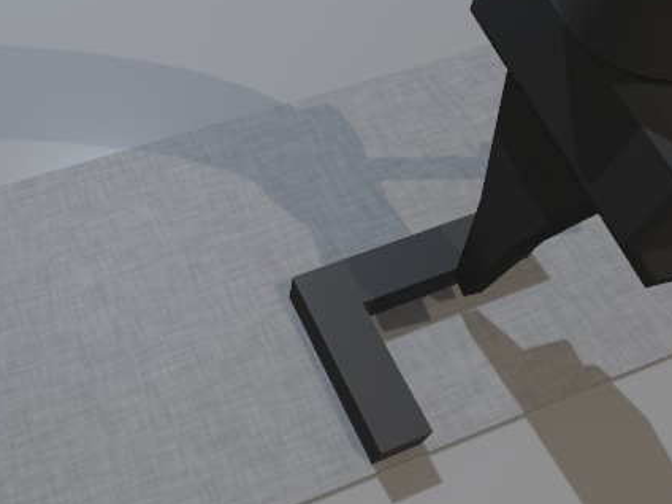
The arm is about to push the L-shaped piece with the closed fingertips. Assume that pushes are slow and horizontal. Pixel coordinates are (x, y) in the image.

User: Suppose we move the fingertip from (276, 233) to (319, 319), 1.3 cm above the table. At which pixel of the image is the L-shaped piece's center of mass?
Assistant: (399, 304)

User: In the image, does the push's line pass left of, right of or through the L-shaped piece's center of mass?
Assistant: Left of it

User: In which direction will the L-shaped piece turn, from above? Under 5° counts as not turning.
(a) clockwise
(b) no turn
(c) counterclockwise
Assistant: c
